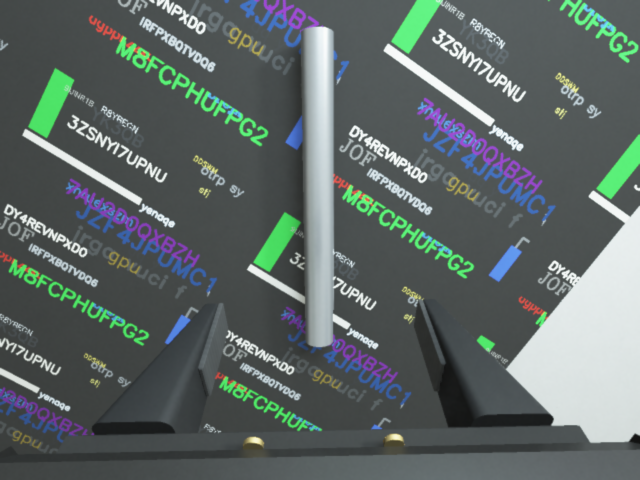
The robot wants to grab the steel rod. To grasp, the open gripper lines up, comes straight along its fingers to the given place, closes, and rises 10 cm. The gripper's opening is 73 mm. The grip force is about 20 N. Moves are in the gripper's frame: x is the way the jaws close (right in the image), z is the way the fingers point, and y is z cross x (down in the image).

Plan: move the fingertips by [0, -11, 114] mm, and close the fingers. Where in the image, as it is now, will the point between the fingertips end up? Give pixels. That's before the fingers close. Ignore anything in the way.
[318, 175]

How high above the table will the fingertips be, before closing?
18 mm

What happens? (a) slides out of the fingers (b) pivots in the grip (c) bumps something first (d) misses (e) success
a
